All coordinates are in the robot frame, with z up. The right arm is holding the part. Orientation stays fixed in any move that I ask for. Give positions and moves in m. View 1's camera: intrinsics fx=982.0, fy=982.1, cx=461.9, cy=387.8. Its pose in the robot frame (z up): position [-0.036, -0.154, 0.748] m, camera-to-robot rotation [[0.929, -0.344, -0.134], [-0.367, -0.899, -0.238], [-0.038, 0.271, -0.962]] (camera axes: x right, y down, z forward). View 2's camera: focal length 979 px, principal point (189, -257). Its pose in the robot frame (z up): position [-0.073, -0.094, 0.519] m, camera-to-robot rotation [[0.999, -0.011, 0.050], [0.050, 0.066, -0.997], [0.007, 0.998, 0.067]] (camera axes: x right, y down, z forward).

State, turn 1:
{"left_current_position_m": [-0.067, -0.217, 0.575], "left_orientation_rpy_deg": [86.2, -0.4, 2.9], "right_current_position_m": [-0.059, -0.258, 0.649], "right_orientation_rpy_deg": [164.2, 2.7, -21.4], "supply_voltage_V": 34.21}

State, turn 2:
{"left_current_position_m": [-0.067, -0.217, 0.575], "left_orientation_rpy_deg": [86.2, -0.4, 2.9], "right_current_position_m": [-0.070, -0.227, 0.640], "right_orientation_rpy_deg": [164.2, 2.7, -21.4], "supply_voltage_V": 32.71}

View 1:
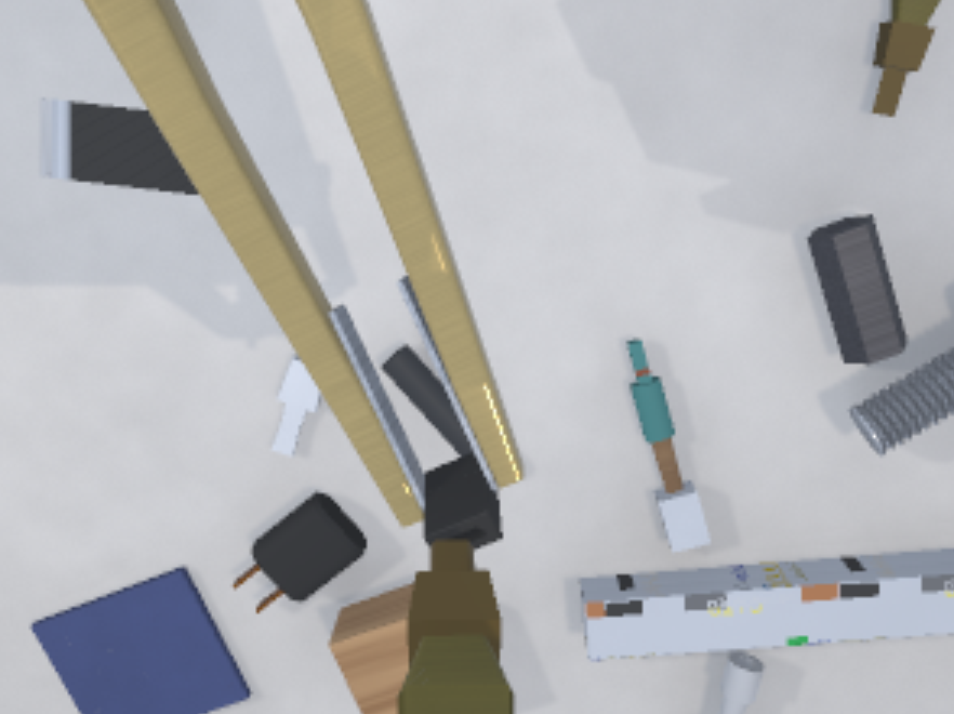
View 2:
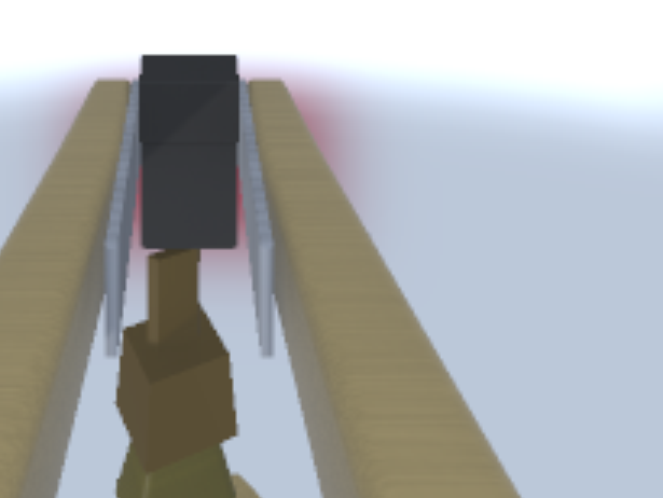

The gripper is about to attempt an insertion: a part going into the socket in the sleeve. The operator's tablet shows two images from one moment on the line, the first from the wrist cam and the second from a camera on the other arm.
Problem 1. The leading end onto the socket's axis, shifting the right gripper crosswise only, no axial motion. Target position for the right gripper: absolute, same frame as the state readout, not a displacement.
[-0.068, -0.228, 0.640]
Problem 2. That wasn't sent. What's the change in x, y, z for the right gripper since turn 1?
[-0.011, 0.031, -0.009]
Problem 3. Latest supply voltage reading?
32.71 V
